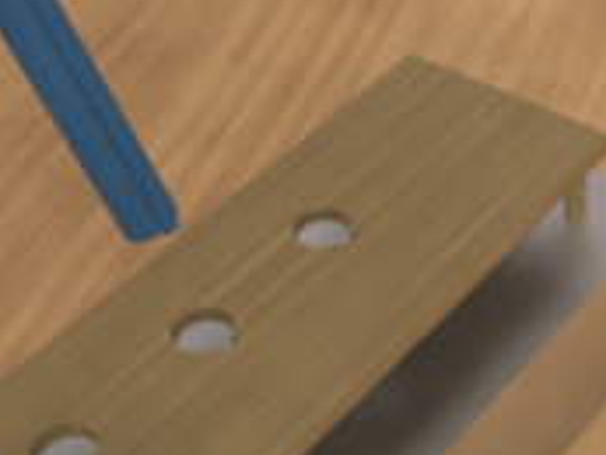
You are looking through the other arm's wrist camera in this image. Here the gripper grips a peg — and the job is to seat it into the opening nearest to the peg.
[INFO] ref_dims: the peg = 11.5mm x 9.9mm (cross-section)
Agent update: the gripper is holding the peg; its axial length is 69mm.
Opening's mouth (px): [202, 329]
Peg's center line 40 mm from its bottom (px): [35, 27]
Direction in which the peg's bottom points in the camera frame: [0.29, 0.74, 0.61]
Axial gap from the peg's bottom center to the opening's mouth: 29 mm
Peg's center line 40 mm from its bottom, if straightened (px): [101, 22]
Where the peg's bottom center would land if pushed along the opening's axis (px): [180, 342]

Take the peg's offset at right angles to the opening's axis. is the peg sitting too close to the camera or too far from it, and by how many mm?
too close to the camera, 2 mm

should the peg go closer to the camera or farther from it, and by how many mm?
farther from the camera, 2 mm

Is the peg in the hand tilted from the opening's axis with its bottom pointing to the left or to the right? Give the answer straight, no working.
Right

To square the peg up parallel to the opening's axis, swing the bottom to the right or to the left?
Left

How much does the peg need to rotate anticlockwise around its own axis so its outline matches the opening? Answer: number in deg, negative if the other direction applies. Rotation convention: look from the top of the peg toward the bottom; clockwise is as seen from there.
1

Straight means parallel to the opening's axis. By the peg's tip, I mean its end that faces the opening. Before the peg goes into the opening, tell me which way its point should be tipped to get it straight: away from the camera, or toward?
Away

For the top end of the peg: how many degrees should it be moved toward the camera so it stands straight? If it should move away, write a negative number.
+6°
